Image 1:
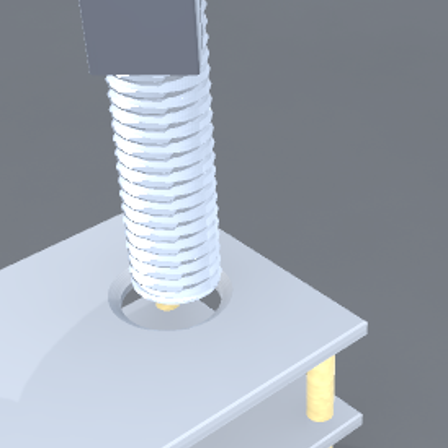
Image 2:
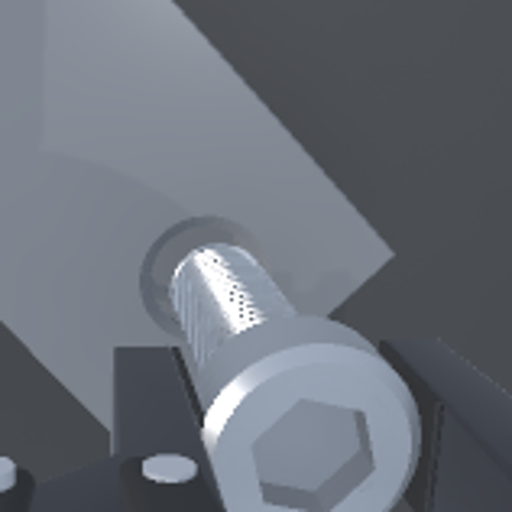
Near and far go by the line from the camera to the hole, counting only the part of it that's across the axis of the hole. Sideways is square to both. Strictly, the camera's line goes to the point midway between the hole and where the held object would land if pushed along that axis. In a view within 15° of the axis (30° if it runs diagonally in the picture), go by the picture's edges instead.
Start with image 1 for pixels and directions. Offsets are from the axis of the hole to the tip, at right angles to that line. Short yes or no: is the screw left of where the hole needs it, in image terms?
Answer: No

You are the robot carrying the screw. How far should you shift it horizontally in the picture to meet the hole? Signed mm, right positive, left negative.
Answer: -1 mm

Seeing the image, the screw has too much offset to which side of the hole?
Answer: The right

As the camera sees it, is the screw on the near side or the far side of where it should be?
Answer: the far side

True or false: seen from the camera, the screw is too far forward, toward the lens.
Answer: False

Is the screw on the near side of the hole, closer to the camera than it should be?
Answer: No
